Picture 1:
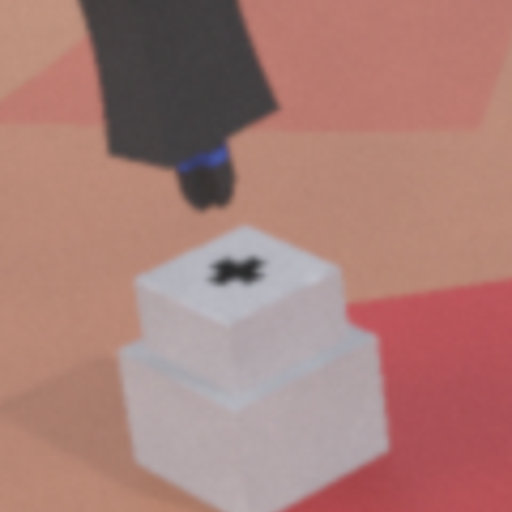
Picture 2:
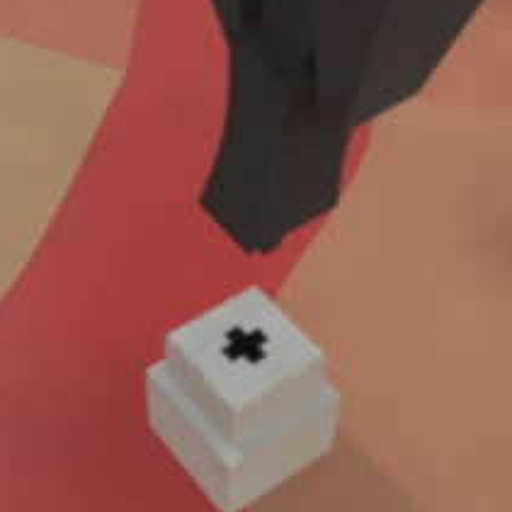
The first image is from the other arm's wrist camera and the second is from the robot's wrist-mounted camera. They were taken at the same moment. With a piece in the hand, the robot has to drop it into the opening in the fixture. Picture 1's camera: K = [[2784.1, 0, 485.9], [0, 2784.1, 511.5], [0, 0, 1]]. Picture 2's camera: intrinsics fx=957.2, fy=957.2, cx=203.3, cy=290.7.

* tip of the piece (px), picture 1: (213,203)
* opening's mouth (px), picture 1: (236,271)
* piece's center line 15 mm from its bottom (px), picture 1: (174,57)
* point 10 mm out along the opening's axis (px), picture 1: (224,181)
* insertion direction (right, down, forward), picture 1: [0.07, 0.83, 0.55]
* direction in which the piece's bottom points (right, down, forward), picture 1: [0.19, 0.85, 0.49]
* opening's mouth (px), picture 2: (245,344)
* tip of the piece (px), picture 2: (257,243)
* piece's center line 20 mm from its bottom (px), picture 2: (289,126)
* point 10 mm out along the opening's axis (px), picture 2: (248,294)
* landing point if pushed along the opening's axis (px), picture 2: (253,302)
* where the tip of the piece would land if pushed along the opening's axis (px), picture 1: (228,306)

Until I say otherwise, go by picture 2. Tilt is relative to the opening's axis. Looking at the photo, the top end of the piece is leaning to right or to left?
right

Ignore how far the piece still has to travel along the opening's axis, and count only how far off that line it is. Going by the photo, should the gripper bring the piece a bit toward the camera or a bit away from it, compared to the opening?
A bit toward the camera, 7 mm.

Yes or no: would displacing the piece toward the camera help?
Yes

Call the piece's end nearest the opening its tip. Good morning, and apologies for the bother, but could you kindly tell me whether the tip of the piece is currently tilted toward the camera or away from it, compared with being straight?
Away

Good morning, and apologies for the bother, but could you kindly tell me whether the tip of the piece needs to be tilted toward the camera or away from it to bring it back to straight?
Toward

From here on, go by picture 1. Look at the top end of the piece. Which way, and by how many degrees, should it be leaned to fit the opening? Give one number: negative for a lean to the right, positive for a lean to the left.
-6.6°

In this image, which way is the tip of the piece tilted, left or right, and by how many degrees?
Right, 6.6 degrees

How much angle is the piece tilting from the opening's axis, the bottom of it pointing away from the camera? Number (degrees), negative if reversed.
-4.1

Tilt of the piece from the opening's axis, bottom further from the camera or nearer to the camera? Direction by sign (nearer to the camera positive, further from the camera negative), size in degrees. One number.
+4.1
